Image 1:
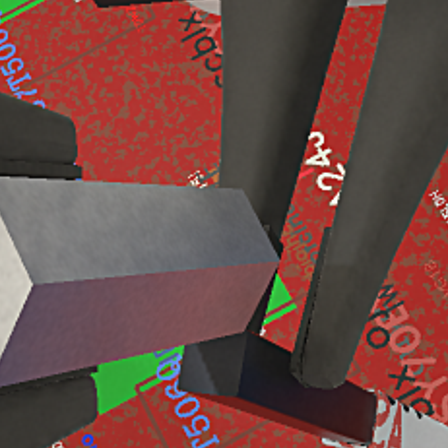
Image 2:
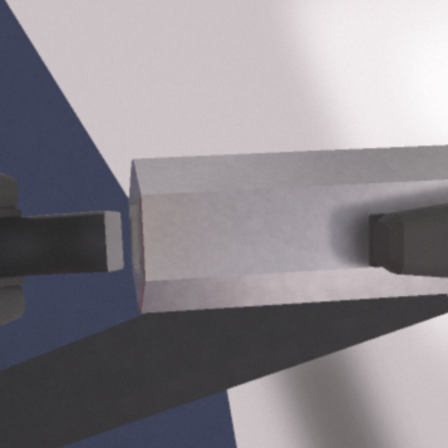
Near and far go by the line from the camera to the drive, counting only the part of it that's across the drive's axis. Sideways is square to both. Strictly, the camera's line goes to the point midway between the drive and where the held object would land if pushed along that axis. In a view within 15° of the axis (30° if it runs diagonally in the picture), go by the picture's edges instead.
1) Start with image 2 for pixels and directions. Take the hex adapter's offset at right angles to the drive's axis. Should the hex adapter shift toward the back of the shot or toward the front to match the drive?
Toward the back
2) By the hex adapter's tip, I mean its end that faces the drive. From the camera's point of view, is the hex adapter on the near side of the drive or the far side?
The near side.
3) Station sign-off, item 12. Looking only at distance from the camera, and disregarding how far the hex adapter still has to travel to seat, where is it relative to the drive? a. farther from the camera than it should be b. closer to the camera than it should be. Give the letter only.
b
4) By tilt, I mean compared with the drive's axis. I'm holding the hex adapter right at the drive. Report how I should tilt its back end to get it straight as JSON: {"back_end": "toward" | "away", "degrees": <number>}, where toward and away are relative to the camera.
{"back_end": "toward", "degrees": 18}
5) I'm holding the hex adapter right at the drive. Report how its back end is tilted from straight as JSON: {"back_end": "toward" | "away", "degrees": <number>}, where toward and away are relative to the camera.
{"back_end": "away", "degrees": 18}
